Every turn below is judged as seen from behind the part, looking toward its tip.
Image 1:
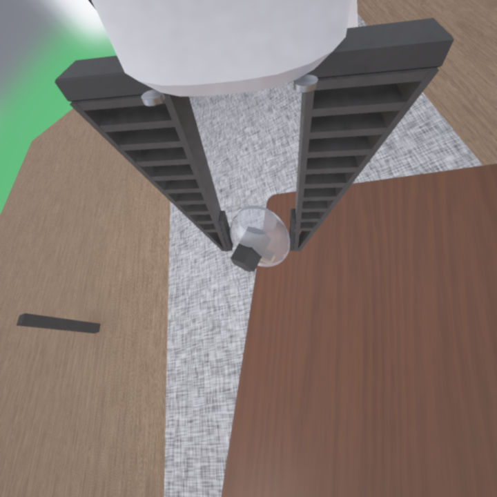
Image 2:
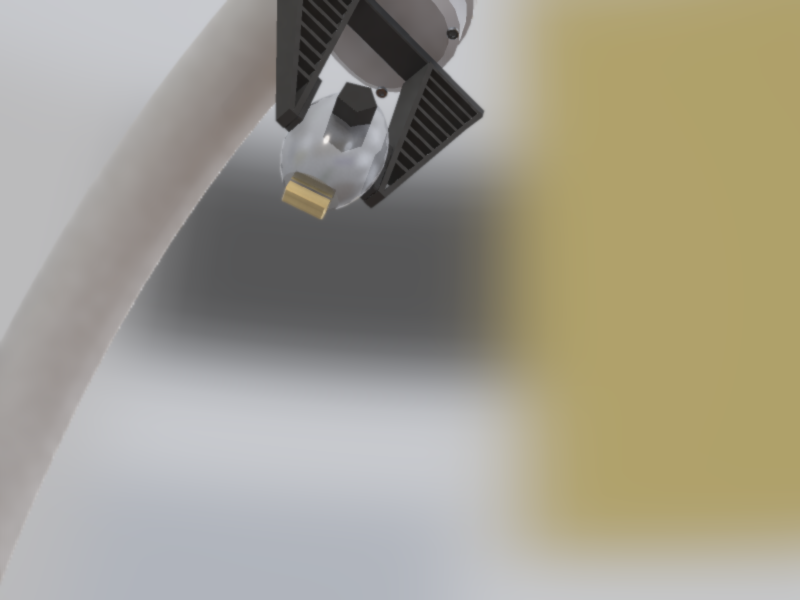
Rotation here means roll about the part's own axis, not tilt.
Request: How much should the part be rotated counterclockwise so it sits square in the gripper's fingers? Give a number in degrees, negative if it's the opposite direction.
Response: 25
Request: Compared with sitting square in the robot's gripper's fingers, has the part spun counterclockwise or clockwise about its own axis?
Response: Clockwise
